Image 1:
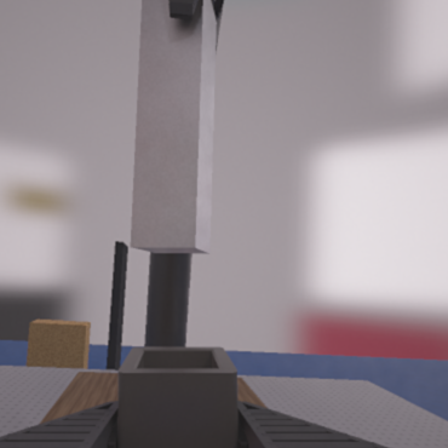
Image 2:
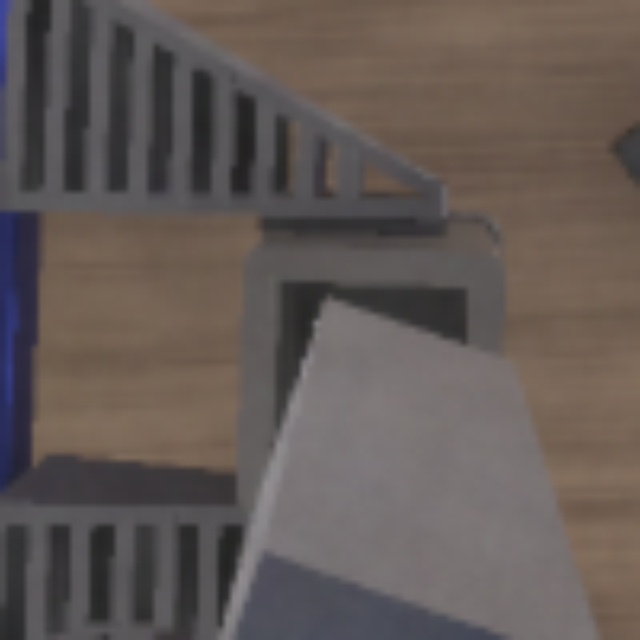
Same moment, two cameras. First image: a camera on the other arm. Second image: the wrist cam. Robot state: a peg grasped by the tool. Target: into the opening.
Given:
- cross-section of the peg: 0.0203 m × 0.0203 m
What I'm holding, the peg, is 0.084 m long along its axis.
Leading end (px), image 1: (172, 250)
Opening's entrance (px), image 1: (177, 357)
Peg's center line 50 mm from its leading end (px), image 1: (178, 101)
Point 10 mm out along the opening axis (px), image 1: (177, 325)
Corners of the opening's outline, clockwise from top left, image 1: (144, 349), (211, 349), (220, 368), (135, 368)
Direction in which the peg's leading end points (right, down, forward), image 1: [-0.04, 1.00, -0.08]
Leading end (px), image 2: (387, 424)
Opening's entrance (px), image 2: (370, 381)
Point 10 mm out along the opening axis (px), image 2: (368, 397)
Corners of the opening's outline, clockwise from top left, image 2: (278, 281), (468, 288), (463, 482), (272, 475)
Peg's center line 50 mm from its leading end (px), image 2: (382, 585)
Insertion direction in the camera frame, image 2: [0.03, 0.08, 1.00]
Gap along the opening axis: 33.3 mm
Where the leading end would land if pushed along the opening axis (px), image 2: (392, 368)
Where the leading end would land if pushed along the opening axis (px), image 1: (172, 355)
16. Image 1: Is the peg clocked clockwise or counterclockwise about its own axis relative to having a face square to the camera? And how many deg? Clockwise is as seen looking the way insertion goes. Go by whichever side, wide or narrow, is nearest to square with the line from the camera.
Clockwise, 18°
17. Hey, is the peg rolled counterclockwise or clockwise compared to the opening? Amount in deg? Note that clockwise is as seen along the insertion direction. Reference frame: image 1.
Clockwise, 17°
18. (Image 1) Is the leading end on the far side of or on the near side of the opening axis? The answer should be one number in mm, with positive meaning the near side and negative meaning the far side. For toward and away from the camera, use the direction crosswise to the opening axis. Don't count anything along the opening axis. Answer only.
-2.6
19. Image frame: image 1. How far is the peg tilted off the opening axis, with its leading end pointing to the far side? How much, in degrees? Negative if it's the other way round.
-1
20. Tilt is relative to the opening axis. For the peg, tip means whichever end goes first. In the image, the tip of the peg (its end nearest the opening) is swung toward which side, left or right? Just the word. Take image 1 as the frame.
left
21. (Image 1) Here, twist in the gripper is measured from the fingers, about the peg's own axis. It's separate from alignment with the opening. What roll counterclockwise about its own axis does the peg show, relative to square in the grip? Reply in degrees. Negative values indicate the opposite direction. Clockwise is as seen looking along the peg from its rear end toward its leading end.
-17
